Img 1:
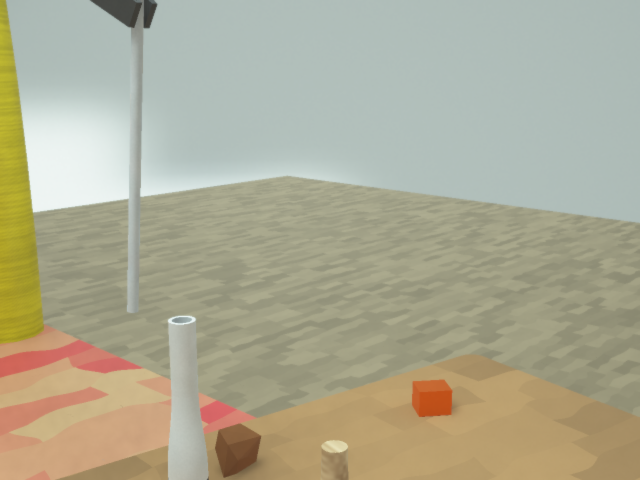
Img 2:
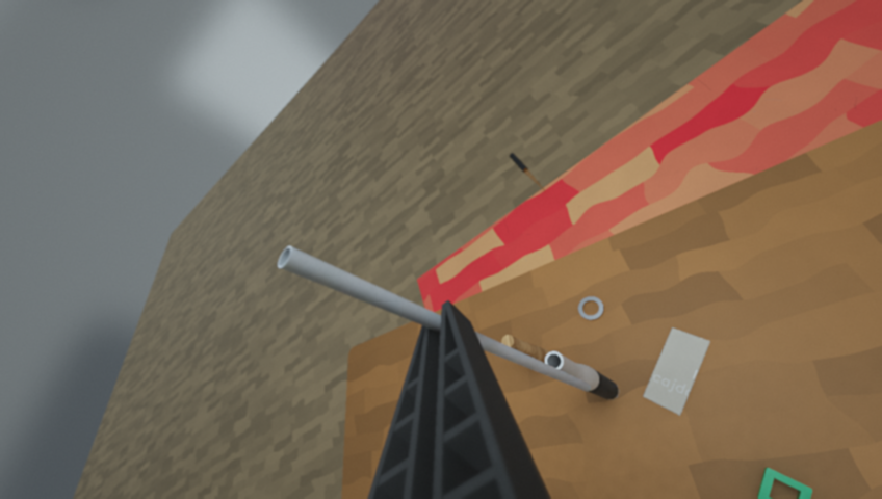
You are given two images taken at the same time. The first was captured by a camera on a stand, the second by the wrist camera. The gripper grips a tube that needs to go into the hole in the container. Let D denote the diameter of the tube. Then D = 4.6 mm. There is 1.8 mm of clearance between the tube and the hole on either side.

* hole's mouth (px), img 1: [181, 320]
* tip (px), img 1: [132, 311]
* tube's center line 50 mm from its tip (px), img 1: [134, 190]
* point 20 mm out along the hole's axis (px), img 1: [179, 271]
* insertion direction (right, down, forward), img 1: [0.00, 0.98, 0.22]
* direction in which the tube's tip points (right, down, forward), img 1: [-0.07, 0.97, 0.21]
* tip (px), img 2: [586, 386]
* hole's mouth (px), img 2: [554, 361]
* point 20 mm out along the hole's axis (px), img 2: [541, 354]
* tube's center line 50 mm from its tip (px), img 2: [546, 369]
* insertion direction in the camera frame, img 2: [0.58, 0.40, 0.71]
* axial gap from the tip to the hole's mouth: 1.6 mm
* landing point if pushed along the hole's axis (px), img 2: [587, 387]
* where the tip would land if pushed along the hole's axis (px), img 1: [133, 314]

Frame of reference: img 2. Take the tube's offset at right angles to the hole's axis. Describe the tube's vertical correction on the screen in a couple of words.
Move it up

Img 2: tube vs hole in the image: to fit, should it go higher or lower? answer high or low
high

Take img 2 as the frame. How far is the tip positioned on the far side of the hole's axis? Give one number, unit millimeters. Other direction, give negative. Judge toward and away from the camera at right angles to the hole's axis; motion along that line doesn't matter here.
-21.7

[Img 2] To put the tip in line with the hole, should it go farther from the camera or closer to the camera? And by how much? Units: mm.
farther, 21.7 mm

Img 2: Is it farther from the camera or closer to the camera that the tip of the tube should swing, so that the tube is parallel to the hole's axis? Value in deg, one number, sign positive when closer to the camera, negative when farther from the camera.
-4

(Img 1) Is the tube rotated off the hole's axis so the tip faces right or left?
left

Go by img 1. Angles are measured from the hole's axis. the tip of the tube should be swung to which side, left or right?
right
